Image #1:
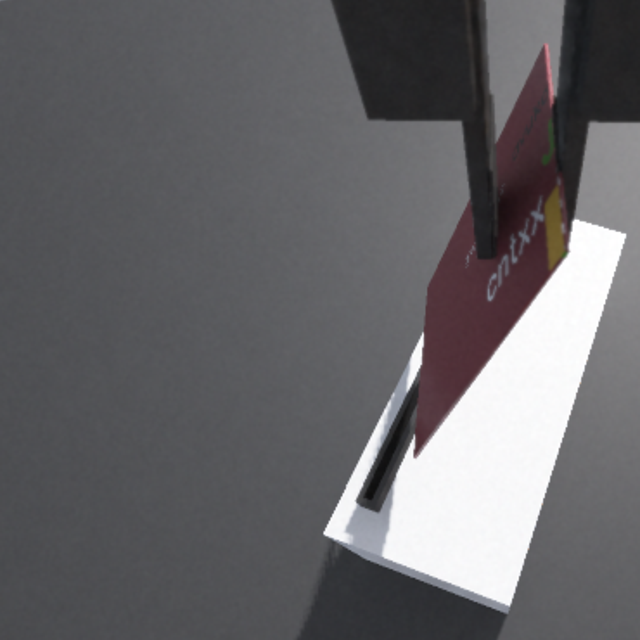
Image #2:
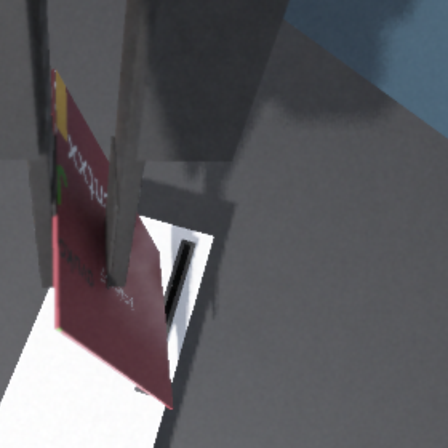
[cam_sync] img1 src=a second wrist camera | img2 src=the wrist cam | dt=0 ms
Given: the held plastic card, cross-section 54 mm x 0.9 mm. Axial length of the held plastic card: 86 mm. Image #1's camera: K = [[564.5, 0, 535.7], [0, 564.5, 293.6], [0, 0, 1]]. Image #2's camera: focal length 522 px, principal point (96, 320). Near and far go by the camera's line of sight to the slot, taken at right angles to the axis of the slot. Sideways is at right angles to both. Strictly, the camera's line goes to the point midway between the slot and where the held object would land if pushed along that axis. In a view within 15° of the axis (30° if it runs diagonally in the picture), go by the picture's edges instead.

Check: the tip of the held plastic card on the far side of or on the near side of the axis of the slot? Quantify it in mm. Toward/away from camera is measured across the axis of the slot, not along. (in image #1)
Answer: 7.3 mm to the far side

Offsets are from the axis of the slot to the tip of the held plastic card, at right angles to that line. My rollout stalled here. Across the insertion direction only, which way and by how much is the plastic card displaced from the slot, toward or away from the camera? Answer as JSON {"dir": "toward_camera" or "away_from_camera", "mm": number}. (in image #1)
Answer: {"dir": "away_from_camera", "mm": 7.3}

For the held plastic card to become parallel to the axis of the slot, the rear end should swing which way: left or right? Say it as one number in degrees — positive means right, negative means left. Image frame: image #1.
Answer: -22

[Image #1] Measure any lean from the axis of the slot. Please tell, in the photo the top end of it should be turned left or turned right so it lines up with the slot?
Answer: left

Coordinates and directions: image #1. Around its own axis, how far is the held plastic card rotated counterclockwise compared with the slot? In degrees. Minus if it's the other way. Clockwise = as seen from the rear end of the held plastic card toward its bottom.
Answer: 20

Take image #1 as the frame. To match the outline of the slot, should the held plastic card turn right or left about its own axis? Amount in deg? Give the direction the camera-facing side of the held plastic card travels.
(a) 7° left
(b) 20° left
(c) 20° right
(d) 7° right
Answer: b

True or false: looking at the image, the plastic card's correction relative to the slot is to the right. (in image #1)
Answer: False

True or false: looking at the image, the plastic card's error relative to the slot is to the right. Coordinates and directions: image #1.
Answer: True
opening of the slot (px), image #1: (413, 401)
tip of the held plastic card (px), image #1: (422, 364)
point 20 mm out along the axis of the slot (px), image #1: (403, 372)
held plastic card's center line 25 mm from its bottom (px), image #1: (448, 318)
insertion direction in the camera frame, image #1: [-0.05, 0.52, 0.85]
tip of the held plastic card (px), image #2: (165, 326)
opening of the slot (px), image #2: (167, 309)
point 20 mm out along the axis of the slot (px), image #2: (176, 280)
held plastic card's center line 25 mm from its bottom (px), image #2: (144, 300)
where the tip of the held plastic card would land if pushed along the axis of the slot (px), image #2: (162, 333)
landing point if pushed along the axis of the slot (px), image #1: (424, 372)
